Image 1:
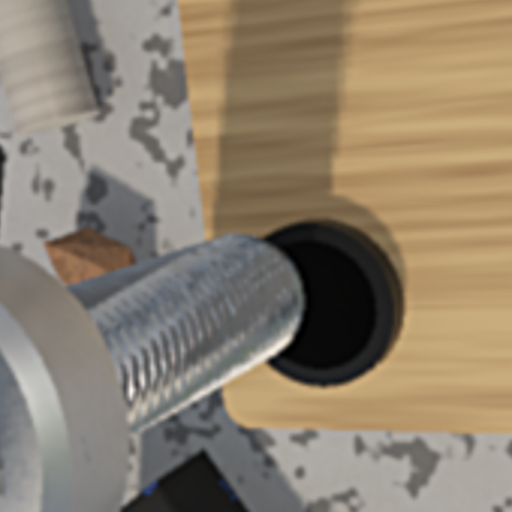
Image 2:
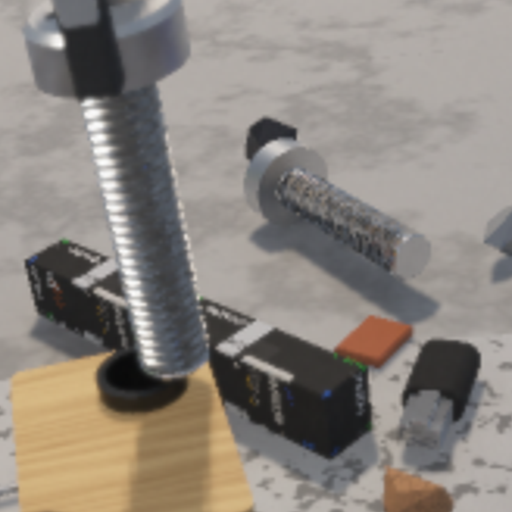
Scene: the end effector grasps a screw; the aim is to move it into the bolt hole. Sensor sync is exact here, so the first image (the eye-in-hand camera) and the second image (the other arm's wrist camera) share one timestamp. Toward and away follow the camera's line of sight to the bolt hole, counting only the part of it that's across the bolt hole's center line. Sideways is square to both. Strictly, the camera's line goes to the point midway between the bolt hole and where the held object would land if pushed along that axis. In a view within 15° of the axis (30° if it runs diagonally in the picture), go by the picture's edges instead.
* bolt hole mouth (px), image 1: (313, 304)
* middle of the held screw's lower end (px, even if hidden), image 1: (246, 294)
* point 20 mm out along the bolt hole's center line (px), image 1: (257, 334)
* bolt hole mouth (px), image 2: (140, 369)
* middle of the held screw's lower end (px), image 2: (175, 359)
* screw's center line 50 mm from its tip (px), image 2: (132, 157)
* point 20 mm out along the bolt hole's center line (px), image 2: (125, 293)
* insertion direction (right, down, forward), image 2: [0.17, 0.83, 0.53]
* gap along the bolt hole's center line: 2.0 mm
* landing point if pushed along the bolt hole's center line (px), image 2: (176, 366)
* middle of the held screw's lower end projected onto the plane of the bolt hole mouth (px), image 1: (251, 292)
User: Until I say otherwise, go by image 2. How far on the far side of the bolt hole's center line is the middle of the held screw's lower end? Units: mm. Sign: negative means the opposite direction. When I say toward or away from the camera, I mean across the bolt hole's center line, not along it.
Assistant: -1.4
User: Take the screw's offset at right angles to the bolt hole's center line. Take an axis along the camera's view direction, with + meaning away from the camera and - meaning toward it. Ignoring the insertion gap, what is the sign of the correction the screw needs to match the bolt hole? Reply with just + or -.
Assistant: +
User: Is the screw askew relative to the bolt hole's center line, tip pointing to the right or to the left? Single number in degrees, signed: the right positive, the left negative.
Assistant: 1
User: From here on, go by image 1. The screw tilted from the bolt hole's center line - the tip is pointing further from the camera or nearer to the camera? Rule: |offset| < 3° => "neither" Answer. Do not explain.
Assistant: neither
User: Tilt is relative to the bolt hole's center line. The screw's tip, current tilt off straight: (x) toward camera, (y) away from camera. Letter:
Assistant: y
